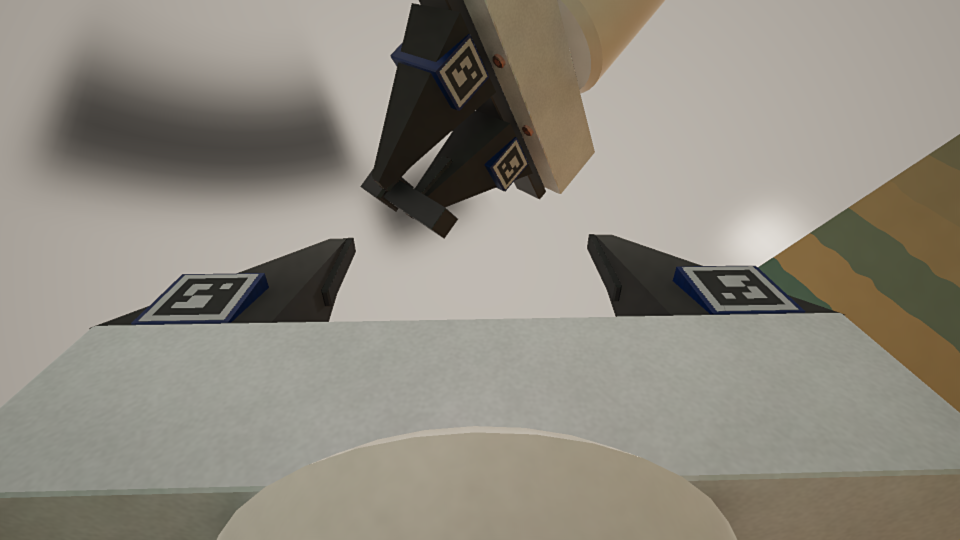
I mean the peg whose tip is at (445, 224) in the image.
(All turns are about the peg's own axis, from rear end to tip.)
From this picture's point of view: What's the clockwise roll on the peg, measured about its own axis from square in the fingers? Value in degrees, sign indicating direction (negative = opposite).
-8
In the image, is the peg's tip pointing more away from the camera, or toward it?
toward
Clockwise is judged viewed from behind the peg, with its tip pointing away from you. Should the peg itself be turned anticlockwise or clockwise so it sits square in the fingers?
anticlockwise
